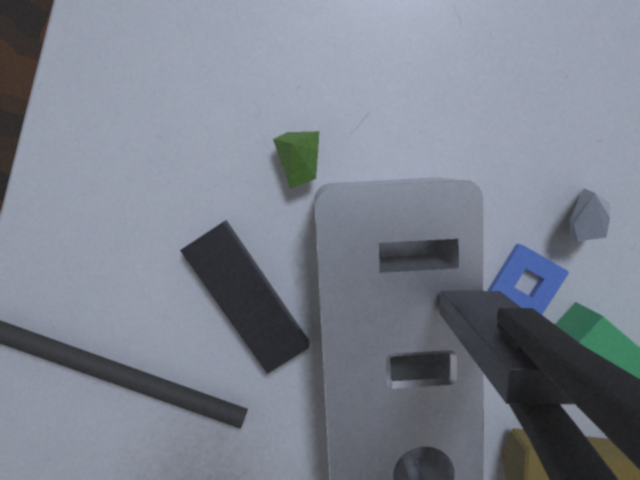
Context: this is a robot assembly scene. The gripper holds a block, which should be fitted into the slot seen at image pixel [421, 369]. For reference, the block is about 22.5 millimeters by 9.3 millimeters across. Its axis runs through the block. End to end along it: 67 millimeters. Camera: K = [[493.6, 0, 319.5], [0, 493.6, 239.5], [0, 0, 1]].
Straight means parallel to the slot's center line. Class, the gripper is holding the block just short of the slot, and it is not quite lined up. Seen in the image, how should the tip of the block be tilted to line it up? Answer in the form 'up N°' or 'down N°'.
down 1.5°
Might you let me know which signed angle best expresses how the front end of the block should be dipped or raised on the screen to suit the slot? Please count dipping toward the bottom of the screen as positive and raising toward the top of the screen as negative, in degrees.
+1.5°
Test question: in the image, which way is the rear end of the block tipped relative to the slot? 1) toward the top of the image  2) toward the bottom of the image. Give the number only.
2
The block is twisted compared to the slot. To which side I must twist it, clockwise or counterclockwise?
Counterclockwise
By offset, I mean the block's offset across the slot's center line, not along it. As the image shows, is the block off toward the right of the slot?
Yes
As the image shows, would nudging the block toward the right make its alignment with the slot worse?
Yes
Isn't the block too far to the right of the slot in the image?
Yes
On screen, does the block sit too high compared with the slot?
Yes
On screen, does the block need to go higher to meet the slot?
No
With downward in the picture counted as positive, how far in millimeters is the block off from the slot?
-27.5 mm
